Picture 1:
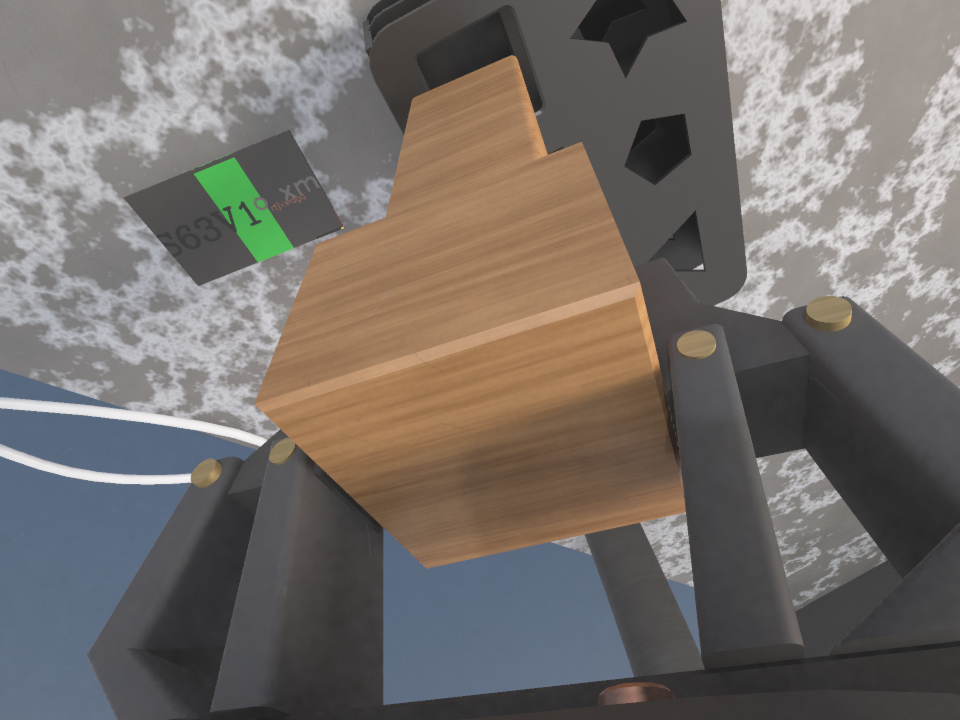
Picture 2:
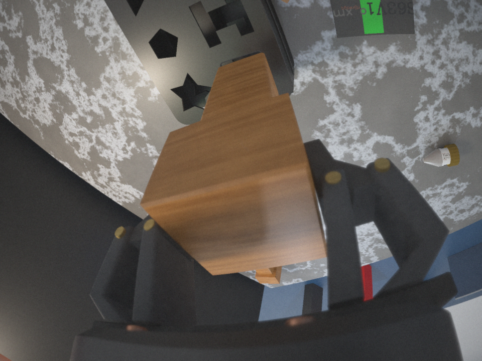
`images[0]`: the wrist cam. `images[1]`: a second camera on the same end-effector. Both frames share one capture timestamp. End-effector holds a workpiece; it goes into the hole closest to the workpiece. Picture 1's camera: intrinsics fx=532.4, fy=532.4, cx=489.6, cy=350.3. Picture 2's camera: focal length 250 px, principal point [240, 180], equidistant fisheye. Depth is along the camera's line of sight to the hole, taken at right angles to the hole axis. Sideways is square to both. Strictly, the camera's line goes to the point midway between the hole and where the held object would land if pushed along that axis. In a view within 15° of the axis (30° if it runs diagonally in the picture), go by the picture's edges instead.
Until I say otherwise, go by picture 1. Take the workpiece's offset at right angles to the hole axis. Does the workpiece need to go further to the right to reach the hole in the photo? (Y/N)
Y
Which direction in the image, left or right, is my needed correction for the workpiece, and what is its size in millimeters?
Right, 5.2 mm
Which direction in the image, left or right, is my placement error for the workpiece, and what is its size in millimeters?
Left, 5.2 mm
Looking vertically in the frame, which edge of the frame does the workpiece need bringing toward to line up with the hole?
The top edge
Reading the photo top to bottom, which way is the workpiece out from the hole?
Toward the bottom
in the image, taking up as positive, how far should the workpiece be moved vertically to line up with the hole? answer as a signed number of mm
+7.8 mm
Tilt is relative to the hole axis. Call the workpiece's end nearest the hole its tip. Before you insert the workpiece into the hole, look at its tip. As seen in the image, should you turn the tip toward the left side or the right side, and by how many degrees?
The left side, 10 degrees
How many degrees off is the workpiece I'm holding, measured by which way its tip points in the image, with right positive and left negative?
10°
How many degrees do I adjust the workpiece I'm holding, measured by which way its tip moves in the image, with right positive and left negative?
-10°
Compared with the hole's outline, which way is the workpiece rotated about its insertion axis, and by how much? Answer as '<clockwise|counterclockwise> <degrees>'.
clockwise 2
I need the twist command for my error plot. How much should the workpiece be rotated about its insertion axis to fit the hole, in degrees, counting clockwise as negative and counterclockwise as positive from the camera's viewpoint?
2°
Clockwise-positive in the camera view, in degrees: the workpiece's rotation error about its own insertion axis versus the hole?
2°
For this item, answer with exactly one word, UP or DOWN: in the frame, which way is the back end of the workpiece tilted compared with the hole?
DOWN
